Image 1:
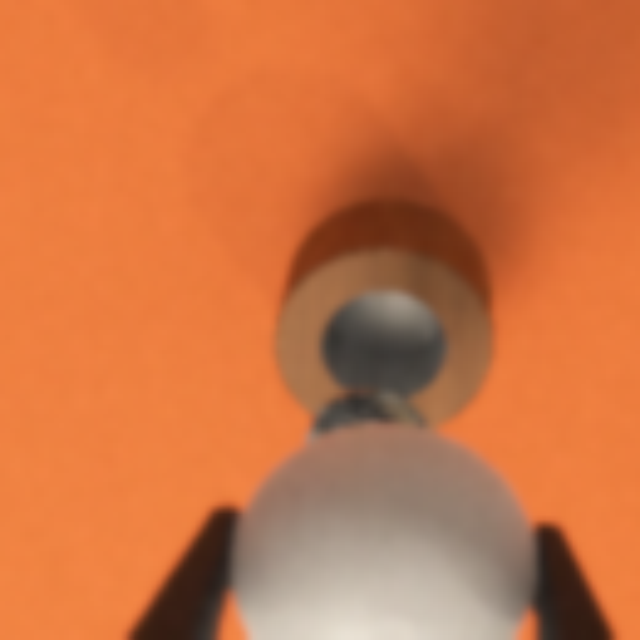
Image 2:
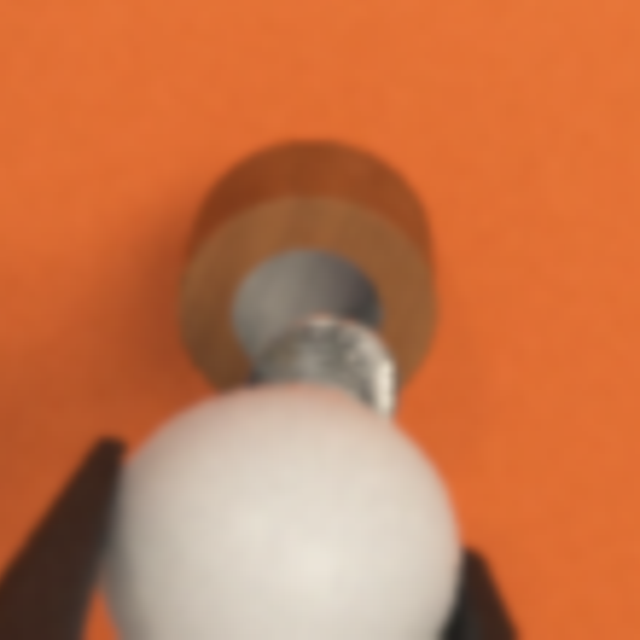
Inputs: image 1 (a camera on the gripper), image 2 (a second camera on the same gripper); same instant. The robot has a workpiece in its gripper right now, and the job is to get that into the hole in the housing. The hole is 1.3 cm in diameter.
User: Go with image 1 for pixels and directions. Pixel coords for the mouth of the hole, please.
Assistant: [383, 348]
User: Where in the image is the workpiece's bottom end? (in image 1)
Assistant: [366, 442]
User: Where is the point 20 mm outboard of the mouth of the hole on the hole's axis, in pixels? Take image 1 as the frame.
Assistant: [376, 434]
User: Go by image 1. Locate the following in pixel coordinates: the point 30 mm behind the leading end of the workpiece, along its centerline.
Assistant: [386, 585]
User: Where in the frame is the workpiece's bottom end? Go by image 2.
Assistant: [326, 377]
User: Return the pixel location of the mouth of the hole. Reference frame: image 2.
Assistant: [308, 315]
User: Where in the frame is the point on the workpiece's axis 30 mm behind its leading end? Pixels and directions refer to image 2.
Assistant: [270, 583]
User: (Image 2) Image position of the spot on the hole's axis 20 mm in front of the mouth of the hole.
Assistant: [302, 419]
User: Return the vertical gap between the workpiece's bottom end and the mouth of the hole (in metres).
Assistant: 0.017 m
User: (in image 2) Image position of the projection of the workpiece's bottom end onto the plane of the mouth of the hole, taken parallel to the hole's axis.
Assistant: [328, 294]
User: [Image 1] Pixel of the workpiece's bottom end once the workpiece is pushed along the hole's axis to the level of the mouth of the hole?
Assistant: [373, 369]
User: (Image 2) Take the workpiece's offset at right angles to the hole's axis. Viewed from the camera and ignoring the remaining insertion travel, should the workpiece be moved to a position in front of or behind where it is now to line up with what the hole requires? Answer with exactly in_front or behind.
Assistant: behind
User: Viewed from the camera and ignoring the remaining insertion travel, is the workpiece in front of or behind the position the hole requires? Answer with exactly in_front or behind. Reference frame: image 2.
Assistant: in_front
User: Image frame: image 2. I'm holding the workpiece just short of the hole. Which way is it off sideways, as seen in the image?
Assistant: Right.
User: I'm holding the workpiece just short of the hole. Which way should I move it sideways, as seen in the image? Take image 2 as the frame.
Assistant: Left.
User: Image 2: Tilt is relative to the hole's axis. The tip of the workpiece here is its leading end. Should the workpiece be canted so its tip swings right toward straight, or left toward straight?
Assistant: Left
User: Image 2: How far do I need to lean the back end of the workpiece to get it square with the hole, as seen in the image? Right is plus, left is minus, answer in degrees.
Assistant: 6°
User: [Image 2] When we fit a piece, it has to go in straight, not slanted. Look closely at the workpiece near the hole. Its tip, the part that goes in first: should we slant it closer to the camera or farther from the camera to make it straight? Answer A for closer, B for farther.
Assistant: B
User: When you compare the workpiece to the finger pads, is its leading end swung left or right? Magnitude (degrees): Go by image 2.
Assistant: Right, 5 degrees
